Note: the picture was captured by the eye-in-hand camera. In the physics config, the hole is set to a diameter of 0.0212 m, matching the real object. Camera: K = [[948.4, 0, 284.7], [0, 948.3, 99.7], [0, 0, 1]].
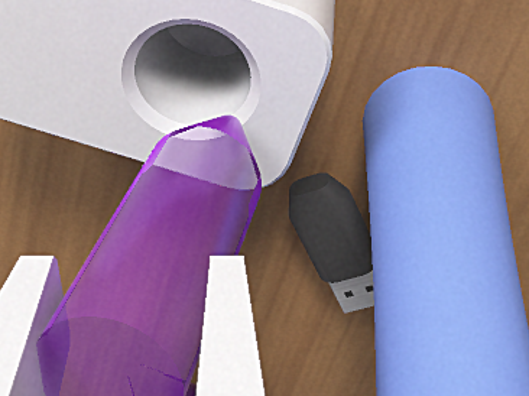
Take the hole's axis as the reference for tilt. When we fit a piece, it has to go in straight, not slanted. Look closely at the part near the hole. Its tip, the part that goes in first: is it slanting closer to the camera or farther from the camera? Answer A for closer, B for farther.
B

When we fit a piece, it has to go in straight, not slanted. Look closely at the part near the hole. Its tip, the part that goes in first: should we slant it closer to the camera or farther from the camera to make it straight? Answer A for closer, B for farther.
A

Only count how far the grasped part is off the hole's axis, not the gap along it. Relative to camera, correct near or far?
Near

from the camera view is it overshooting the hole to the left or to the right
to the right

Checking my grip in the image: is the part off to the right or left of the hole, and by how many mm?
Right, 8.6 mm

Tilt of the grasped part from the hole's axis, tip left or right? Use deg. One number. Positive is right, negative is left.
+7

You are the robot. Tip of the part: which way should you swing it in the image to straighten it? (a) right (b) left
b

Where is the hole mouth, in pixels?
(191, 81)

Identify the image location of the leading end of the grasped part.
(229, 126)

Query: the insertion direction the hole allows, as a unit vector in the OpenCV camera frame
[0.07, -0.53, 0.85]

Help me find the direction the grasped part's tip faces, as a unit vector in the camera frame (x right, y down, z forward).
[0.18, -0.46, 0.87]

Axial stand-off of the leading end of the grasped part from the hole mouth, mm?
2.3 mm

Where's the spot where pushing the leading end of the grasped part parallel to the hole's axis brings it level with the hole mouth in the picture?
(230, 119)

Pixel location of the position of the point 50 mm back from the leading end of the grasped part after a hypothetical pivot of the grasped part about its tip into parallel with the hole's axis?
(185, 328)
